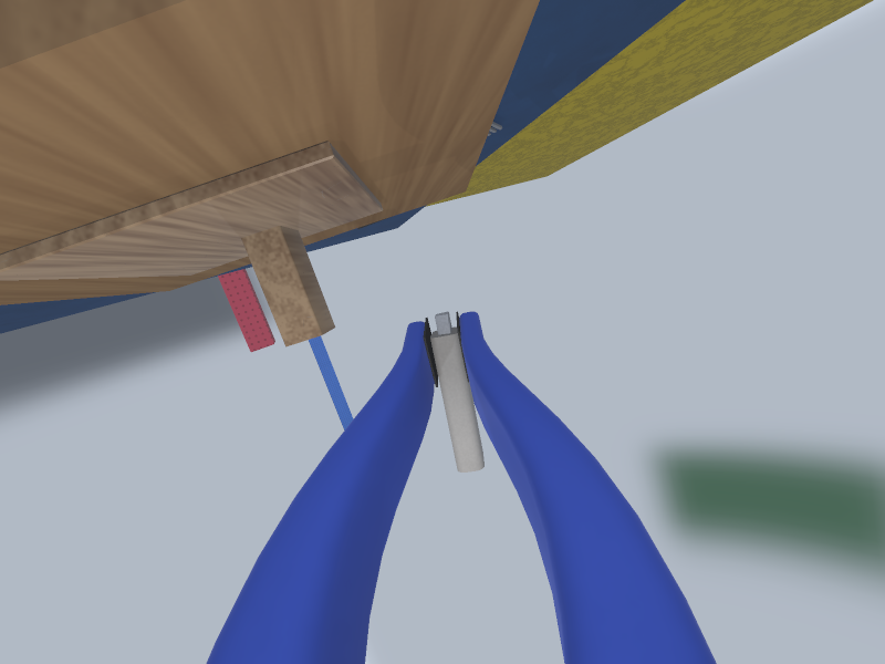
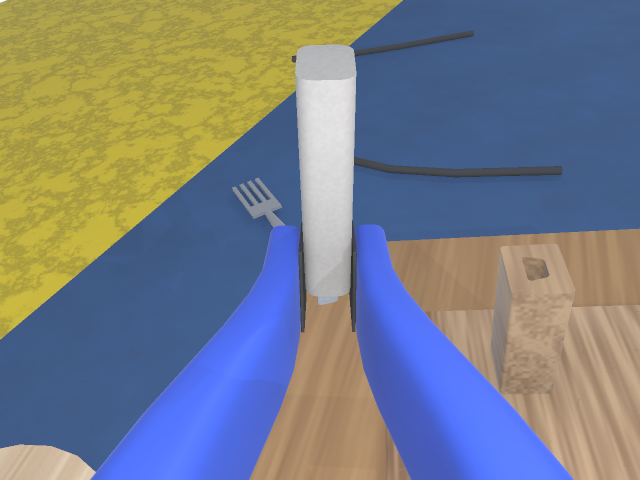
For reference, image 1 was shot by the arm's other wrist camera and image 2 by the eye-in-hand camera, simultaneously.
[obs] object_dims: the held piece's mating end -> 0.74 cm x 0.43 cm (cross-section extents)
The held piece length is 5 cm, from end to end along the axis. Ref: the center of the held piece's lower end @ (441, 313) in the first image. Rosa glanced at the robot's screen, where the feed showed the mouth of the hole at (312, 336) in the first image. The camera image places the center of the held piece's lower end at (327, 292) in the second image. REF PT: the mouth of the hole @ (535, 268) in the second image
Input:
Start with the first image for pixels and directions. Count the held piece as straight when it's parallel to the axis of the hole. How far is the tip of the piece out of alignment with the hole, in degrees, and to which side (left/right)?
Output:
7 degrees, right
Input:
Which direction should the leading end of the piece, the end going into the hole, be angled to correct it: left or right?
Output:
left
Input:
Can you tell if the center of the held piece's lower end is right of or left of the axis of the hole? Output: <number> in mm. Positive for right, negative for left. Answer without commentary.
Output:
41.7
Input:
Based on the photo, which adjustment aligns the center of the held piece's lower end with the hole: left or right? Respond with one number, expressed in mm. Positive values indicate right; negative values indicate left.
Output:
-41.7
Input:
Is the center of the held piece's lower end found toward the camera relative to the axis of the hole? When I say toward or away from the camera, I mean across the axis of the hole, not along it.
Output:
Yes
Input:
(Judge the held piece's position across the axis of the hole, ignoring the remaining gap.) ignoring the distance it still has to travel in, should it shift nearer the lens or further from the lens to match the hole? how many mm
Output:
further from the lens, 19.7 mm
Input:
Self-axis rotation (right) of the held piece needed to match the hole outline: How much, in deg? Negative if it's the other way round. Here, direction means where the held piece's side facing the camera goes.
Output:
4
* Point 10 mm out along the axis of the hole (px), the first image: (322, 363)
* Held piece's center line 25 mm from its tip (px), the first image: (456, 389)
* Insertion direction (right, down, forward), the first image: [-0.31, -0.94, -0.17]
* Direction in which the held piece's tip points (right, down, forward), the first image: [-0.19, -0.97, -0.17]
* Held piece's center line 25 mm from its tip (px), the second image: (326, 197)
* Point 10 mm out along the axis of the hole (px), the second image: (541, 232)
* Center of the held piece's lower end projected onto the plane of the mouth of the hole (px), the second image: (330, 309)
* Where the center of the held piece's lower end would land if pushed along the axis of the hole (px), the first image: (436, 298)
